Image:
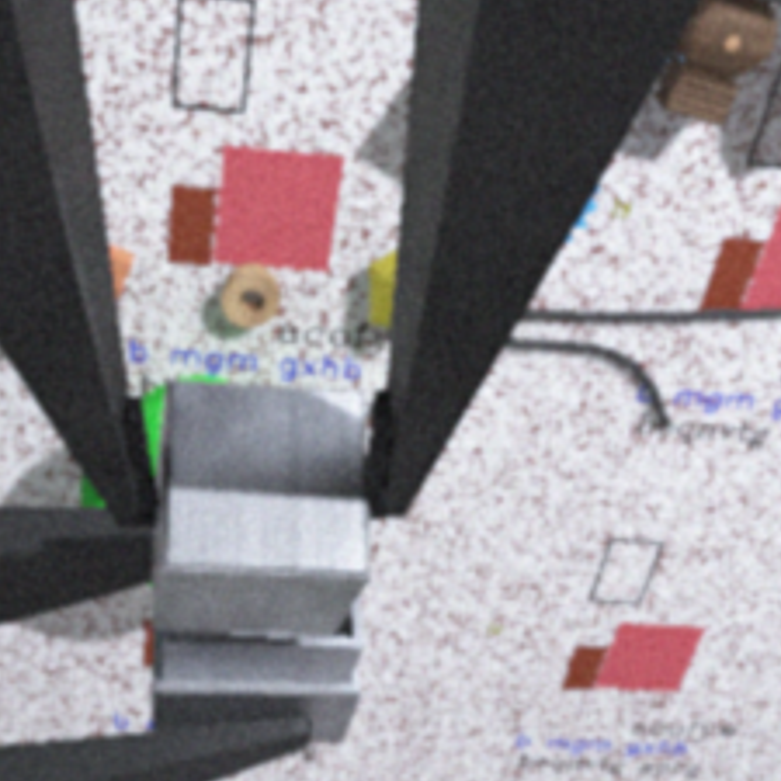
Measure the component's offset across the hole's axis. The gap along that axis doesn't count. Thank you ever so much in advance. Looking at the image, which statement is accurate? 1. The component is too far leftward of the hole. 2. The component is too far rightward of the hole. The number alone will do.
1
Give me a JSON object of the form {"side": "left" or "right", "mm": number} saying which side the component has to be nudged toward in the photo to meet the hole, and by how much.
{"side": "right", "mm": 3}
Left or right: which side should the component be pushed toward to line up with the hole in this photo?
right
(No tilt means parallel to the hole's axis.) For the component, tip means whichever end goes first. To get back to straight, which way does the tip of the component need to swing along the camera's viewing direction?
Toward the camera
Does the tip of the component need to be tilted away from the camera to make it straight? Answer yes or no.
no
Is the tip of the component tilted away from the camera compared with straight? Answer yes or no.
yes
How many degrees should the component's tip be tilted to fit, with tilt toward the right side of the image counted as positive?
4°
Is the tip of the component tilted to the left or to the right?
The tip is tilted to the left.
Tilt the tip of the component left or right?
Right
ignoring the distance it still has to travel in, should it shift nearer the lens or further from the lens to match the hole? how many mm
further from the lens, 3 mm
